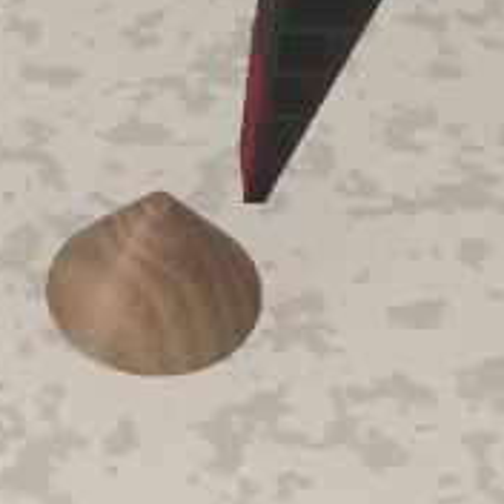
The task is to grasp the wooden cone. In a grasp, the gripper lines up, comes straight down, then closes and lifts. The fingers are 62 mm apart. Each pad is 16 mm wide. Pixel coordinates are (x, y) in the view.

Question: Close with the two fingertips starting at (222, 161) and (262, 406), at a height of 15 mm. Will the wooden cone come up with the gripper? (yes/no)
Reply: no
